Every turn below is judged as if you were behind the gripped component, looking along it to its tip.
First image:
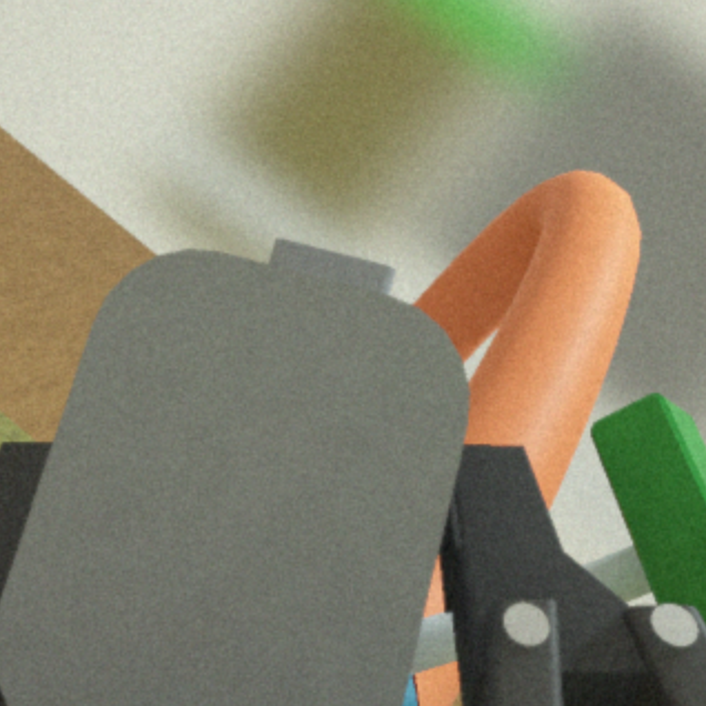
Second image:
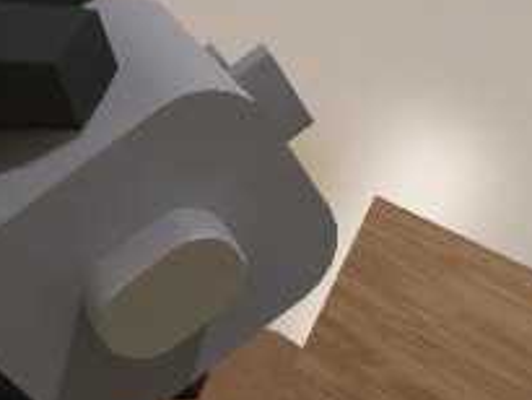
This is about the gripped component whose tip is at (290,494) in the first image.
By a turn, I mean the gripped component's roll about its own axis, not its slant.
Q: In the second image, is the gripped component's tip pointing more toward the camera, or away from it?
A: toward

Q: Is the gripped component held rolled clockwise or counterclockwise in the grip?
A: clockwise

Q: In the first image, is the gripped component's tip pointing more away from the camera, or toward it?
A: away

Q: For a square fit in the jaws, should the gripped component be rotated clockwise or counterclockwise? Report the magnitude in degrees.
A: counterclockwise, 15°
